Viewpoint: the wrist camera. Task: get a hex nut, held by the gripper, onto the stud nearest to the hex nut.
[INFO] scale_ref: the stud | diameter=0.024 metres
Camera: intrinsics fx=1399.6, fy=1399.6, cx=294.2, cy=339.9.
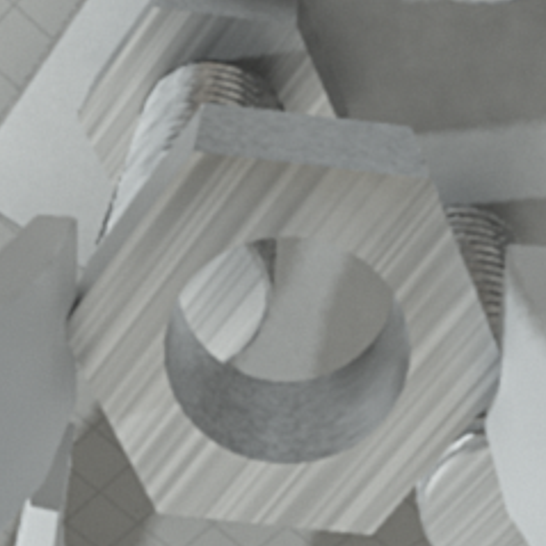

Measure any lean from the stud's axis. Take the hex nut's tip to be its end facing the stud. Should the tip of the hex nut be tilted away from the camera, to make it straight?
No
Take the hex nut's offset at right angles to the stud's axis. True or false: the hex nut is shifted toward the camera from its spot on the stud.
True
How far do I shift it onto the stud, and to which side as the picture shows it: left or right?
12 mm to the left
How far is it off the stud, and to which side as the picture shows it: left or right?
12 mm to the right
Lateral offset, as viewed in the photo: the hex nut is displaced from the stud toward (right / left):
Right
